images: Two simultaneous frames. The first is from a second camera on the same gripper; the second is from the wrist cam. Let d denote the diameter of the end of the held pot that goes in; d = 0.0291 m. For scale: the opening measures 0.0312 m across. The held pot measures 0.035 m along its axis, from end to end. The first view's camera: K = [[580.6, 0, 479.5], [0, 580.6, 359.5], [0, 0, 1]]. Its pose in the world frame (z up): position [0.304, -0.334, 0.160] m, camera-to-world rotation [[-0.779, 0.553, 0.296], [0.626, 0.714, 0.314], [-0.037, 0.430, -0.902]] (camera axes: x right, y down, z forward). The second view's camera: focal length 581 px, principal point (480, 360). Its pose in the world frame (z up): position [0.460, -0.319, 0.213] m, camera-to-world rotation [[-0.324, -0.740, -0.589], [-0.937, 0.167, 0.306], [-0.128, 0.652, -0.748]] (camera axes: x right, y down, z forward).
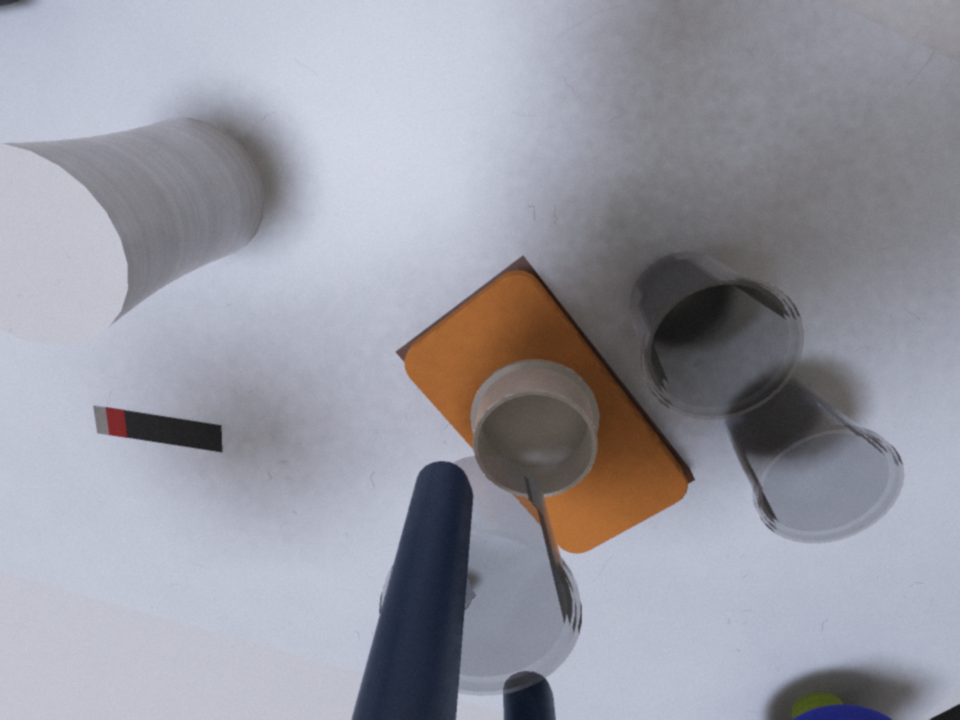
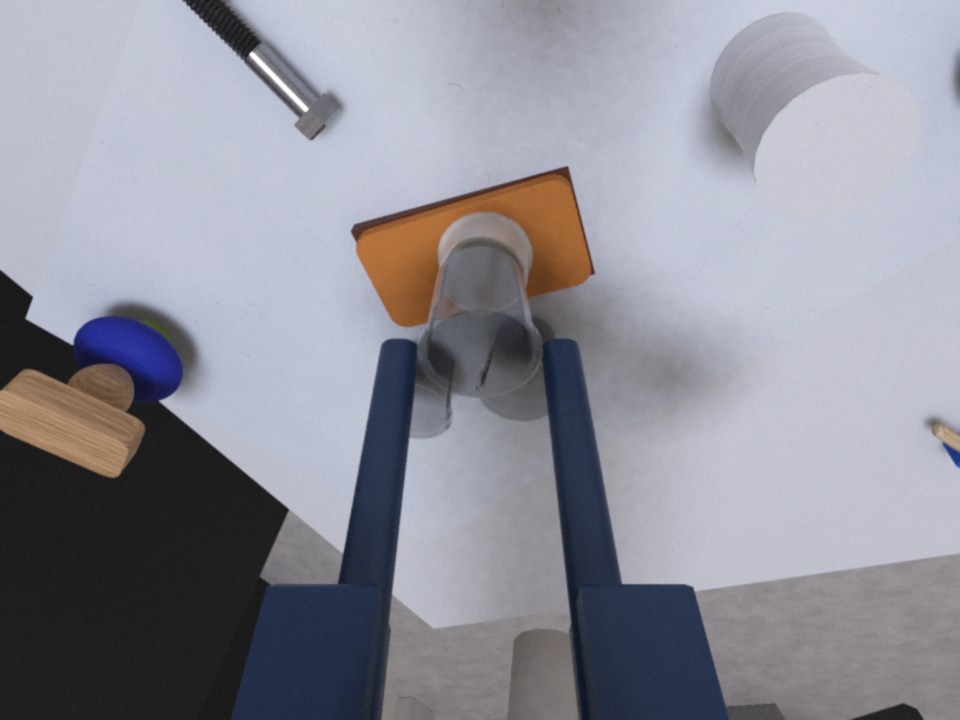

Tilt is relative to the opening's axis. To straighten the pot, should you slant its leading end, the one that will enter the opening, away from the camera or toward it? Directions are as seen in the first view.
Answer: toward
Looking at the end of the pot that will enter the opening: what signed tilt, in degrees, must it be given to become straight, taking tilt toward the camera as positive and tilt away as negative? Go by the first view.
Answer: 5°
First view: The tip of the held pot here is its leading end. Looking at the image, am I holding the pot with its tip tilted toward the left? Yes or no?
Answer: Yes
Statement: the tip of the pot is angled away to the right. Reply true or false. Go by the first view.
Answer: false
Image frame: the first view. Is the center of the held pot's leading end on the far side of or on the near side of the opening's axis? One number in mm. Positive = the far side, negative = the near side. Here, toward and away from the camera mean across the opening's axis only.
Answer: 4.1
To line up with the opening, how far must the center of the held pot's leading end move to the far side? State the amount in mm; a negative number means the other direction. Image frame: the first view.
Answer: -4.1
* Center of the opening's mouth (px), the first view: (534, 446)
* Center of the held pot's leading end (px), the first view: (484, 510)
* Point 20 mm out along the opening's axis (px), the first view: (535, 489)
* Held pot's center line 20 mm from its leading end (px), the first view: (482, 563)
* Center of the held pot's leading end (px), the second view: (480, 283)
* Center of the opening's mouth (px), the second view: (482, 277)
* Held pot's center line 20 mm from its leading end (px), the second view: (480, 322)
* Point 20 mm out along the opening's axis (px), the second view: (479, 307)
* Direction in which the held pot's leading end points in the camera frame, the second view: [0.00, -0.70, 0.72]
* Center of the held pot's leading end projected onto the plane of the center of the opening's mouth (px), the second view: (483, 248)
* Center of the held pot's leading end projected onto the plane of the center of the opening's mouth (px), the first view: (491, 456)
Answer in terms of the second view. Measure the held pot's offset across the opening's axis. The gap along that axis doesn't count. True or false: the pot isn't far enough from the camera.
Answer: True
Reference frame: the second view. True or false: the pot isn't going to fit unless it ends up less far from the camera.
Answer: False
